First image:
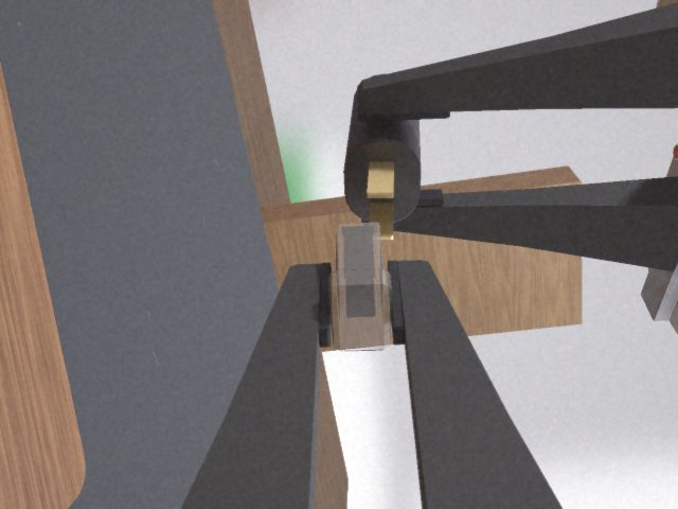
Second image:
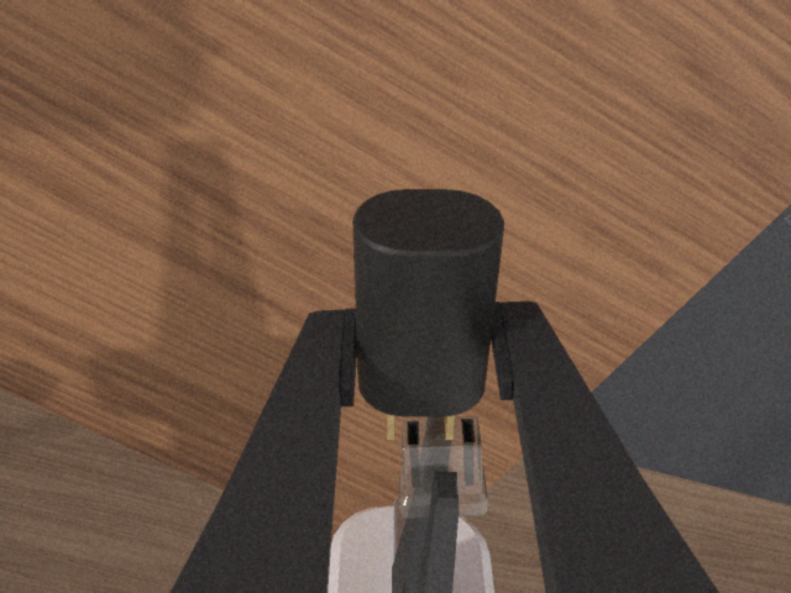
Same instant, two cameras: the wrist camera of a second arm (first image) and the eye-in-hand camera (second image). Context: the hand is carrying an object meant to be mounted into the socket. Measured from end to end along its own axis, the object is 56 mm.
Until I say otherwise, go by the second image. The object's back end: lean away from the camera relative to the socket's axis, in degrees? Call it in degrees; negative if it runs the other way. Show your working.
Tip at [419, 429]
50 mm back along its center line: [427, 246]
If it were straight, that would be at [408, 234]
The difference has a component of 11.2 px toward the camera
At about 2.89 px/mm, that's 11.2 / 2.89 = 3.9 mm
Its back end leans asin(3.9 / 50) = 4° that way, so its tip points away from the camera
Answer: -4
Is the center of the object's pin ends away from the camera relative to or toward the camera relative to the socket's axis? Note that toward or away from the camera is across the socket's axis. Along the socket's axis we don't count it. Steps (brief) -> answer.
The second image: tip at [419, 429], socket at [440, 431]
The first image: tip at [380, 217], socket at [358, 250]
Let g be the gap along the axis, d the offset away from the second image's camera, and s the offset to the right in the second image
s ≈ -4.7 mm
In the second image it looks 0.5 mm out along the axis: 0.7 g + 0.71 d + 0.01 s = 0.5
In the first image it looks 5.6 mm across the axis (right is positive): -1.0 d = 5.6
Solving: g = 6.5 mm, d = -5.6 mm
Answer: Toward
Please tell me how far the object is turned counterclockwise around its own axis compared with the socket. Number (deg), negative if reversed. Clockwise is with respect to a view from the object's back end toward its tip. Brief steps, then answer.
Across its tip, its midline runs from [387, 429] to [451, 429]
Matched to the socket, that would run from [387, 429] to [451, 429]
So it's rolled about 0°
Answer: 0
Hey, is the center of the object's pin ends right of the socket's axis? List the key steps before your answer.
Tip at [419, 429], socket at [440, 431]
Gap along the axis ≈ 6.5 mm
Pushed straight in, it lands at [420, 450]
Its miss has a component of 20.8 px left
Scale that way ≈ 4.39 px/mm
Offset = 20.8 / 4.39 = 4.7 mm
Answer: No
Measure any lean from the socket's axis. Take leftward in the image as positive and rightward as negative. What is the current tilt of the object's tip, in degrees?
4°
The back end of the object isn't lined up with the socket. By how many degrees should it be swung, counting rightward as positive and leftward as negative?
-4°
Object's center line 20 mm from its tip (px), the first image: [382, 174]
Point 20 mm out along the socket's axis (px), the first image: [356, 200]
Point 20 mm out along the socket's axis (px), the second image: [438, 365]
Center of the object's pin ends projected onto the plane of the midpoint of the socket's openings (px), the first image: [381, 234]
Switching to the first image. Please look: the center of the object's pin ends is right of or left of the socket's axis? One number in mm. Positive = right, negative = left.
5.7
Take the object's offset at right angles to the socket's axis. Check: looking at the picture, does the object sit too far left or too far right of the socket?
Too far right
